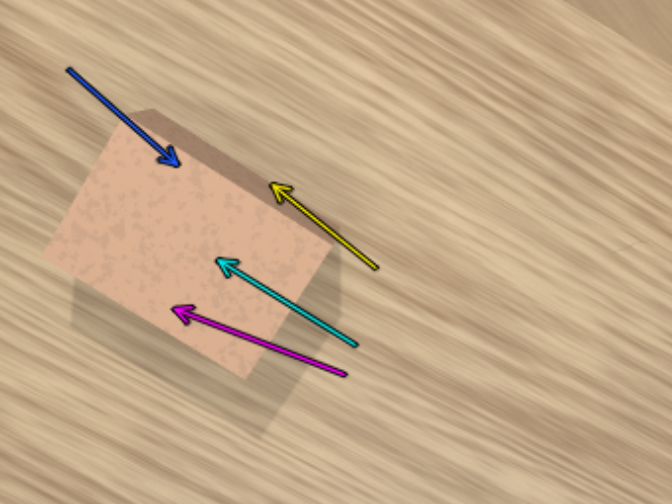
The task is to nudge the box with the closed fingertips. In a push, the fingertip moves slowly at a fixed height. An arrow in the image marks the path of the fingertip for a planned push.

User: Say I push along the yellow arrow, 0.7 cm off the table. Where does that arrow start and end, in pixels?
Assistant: From [375, 268] to [273, 185]

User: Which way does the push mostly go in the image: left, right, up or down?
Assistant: left

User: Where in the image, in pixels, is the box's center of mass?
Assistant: [198, 240]

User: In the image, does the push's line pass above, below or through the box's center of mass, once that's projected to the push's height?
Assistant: Above it

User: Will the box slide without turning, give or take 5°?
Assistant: No
